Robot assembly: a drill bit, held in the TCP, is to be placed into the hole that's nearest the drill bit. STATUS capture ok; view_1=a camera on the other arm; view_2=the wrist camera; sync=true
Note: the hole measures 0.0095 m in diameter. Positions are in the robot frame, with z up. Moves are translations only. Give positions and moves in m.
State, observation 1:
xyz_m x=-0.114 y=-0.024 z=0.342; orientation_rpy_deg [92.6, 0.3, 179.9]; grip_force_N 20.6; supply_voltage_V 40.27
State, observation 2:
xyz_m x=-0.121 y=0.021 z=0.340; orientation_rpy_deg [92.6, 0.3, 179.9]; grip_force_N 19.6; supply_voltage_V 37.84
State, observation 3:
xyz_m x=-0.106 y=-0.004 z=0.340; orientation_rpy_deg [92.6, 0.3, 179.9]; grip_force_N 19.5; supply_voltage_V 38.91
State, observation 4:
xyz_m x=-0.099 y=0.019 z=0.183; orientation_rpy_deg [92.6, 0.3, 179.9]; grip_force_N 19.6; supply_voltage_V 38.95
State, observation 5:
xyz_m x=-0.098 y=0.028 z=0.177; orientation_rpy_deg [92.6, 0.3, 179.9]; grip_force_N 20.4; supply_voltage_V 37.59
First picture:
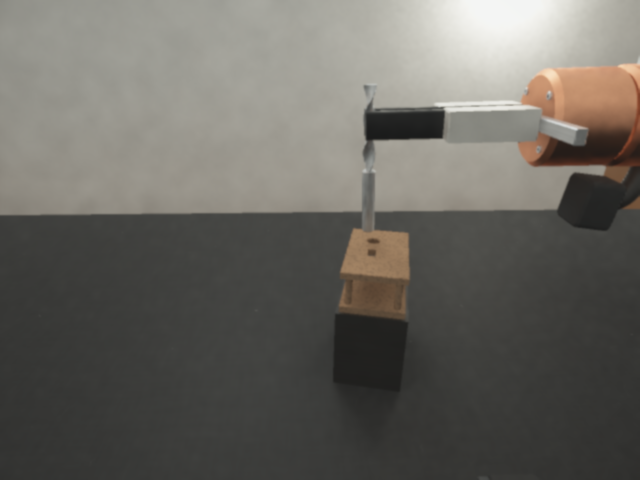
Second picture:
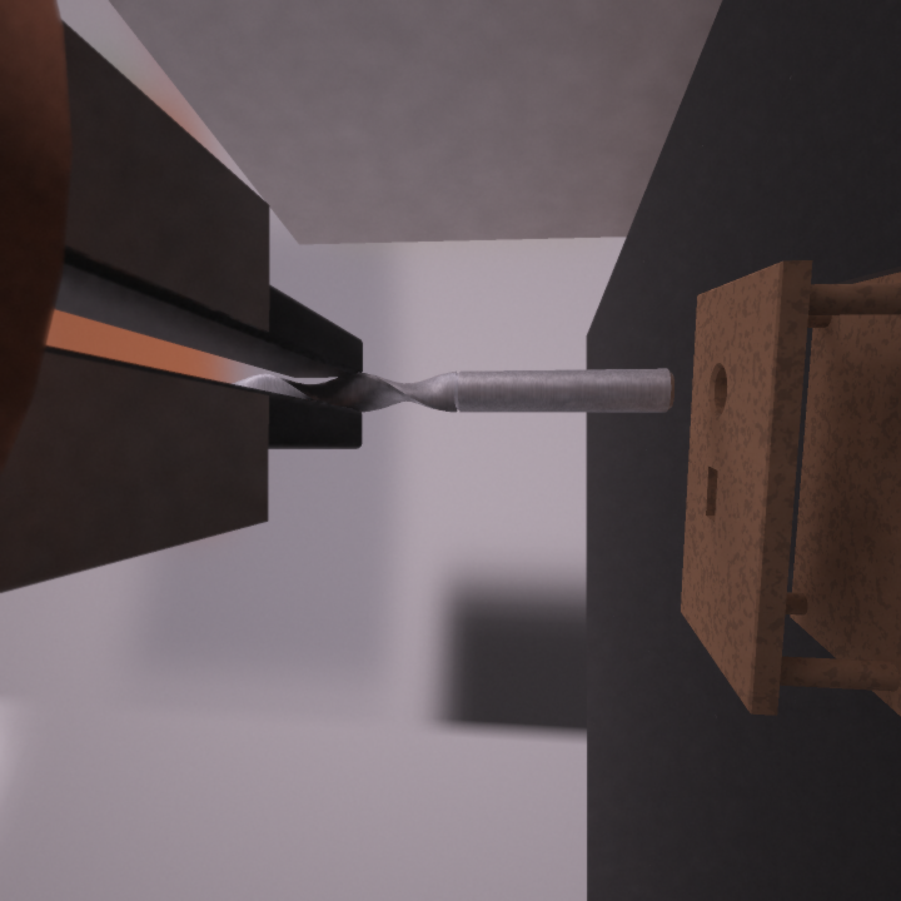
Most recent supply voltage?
37.59 V

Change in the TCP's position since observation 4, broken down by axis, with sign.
x=0.001 y=0.009 z=-0.006
